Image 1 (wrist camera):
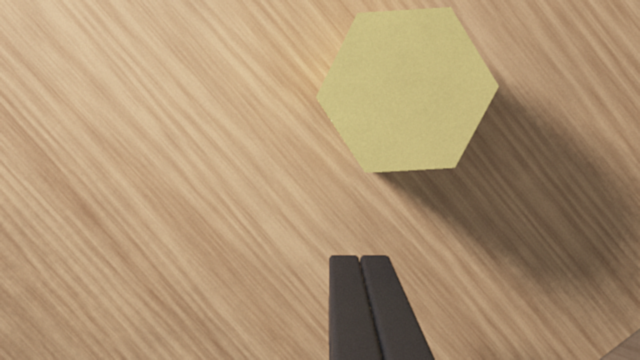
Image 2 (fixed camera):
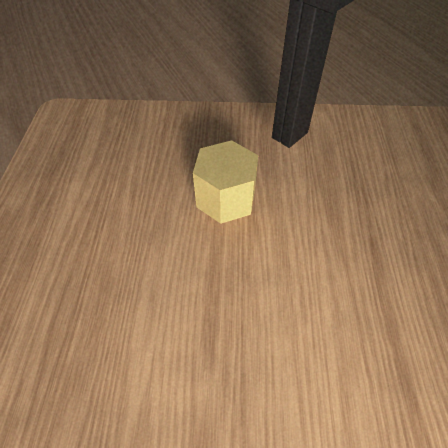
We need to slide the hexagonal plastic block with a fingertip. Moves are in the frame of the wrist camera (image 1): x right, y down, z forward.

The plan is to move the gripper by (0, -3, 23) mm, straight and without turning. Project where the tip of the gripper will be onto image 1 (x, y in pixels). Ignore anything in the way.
(353, 269)

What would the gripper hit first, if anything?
Nothing

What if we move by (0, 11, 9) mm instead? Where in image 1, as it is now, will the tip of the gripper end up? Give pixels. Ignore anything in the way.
(356, 323)

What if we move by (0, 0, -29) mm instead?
(367, 322)

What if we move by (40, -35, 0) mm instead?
(500, 169)

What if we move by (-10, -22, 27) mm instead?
(321, 210)

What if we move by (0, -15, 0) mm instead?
(358, 241)
